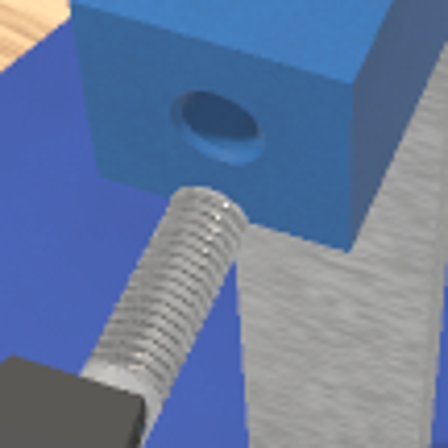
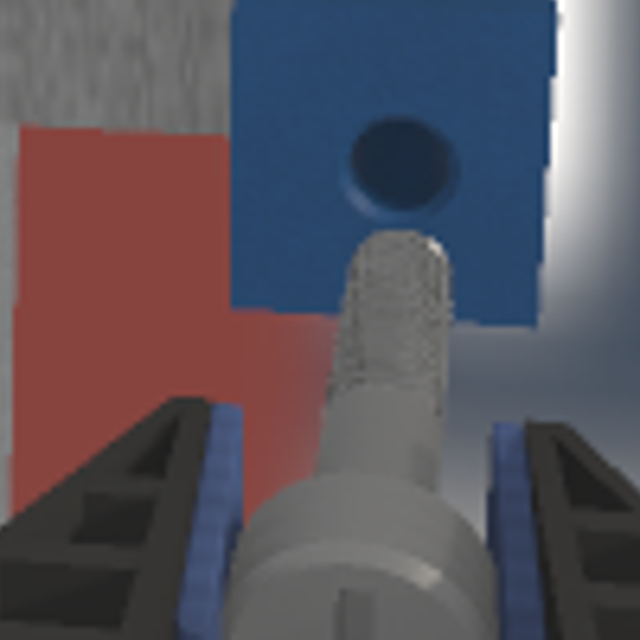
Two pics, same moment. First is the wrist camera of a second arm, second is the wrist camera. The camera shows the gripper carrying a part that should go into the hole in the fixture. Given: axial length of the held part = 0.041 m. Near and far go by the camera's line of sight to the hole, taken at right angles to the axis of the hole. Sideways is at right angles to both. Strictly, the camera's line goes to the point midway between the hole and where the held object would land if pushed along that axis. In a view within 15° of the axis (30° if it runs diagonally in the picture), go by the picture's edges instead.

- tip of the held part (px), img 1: (212, 211)
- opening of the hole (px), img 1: (217, 128)
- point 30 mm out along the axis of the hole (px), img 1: (89, 369)
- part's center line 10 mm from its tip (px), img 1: (169, 295)
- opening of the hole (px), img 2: (398, 170)
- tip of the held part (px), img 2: (400, 272)
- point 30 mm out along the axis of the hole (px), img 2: (397, 389)
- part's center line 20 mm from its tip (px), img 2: (382, 430)
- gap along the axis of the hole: 9.8 mm
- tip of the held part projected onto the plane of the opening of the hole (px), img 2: (401, 209)
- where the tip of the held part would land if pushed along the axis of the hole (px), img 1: (250, 136)
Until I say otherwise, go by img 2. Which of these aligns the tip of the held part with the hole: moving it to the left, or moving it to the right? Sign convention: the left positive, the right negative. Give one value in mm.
0.2
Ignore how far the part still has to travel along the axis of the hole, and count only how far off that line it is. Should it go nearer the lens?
Yes
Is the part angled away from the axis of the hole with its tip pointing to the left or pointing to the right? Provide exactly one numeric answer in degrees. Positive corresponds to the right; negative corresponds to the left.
3
